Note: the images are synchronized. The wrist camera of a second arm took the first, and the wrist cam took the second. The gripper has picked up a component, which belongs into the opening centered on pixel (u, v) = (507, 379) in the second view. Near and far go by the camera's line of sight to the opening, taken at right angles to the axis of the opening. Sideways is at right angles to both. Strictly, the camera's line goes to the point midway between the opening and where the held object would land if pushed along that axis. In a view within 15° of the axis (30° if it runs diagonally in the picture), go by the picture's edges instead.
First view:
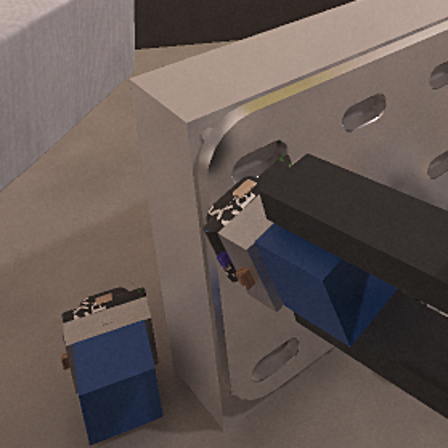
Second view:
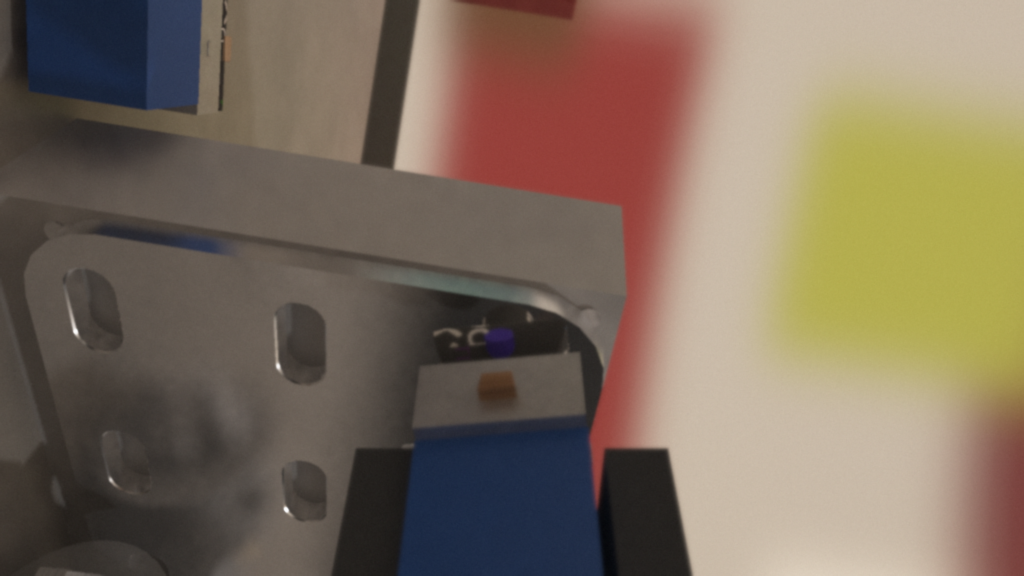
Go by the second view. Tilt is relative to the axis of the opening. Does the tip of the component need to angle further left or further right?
Further right
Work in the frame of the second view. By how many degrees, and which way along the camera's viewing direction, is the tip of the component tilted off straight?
6° toward the camera
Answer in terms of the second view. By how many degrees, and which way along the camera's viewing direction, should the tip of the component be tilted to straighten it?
6° away from the camera
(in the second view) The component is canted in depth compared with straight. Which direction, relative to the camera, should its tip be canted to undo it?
Away from the camera
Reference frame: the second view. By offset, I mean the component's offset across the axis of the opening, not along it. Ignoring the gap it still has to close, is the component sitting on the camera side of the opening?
Yes
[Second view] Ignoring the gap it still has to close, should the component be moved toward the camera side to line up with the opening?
No
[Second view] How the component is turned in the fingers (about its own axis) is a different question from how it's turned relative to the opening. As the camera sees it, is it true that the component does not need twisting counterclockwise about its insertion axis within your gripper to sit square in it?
Yes
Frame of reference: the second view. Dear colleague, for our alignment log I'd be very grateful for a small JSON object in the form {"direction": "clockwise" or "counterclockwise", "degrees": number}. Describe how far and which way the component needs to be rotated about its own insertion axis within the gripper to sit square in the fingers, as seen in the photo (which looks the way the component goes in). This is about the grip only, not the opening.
{"direction": "clockwise", "degrees": 7}
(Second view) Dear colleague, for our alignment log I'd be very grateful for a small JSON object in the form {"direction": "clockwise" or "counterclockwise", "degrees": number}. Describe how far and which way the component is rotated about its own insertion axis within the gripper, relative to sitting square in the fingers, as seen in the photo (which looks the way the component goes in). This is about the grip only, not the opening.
{"direction": "counterclockwise", "degrees": 7}
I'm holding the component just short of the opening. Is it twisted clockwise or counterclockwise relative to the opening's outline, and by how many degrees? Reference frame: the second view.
Counterclockwise, 14 degrees.
